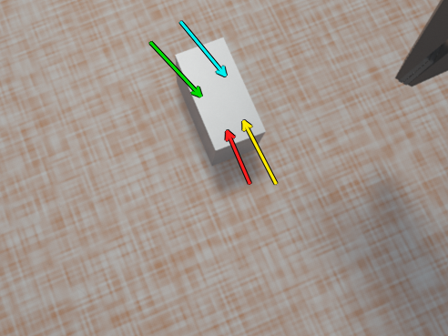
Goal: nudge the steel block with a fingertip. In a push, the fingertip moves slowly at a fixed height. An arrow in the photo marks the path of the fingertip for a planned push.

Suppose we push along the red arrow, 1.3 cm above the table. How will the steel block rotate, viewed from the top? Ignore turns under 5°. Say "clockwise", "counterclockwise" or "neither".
neither
